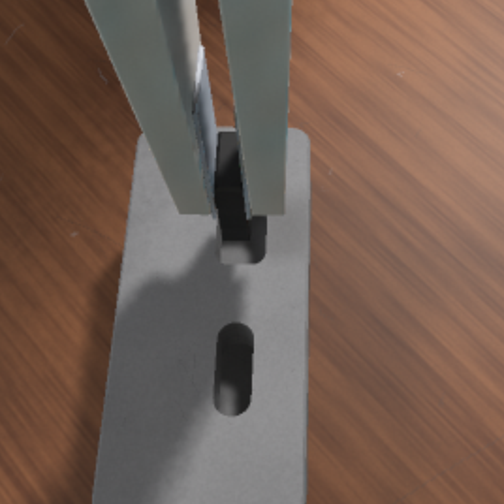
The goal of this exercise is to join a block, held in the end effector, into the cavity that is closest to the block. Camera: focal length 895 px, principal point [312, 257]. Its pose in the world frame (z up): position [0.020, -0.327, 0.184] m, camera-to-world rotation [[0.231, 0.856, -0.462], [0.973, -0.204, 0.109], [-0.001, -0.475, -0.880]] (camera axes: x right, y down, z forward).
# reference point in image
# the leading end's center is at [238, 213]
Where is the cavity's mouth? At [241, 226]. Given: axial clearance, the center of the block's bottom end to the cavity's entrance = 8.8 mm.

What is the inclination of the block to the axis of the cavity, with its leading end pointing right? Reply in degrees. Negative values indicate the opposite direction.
0.0

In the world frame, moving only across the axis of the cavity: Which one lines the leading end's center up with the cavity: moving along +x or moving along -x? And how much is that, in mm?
-x, 2 mm

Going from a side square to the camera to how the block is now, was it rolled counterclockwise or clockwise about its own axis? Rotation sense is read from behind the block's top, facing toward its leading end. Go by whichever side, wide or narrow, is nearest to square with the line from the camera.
Clockwise

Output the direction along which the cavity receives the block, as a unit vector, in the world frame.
[0.00, 0.00, -1.00]

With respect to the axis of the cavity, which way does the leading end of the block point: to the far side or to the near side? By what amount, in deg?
Far side, 0.1 deg

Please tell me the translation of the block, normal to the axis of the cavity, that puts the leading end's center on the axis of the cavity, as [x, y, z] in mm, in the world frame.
[-2.0, 0.6, 0.0]

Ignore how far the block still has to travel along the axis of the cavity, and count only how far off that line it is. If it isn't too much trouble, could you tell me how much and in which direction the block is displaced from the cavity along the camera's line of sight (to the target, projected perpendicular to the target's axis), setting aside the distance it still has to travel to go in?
2 mm toward the camera

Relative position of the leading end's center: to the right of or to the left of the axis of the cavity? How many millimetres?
0 mm
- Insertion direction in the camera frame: [0.00, 0.47, 0.88]
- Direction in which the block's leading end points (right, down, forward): [0.00, 0.47, 0.88]
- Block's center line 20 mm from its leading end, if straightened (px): [230, 160]
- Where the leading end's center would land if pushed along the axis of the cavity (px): [241, 233]
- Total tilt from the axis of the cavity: 0.1 deg
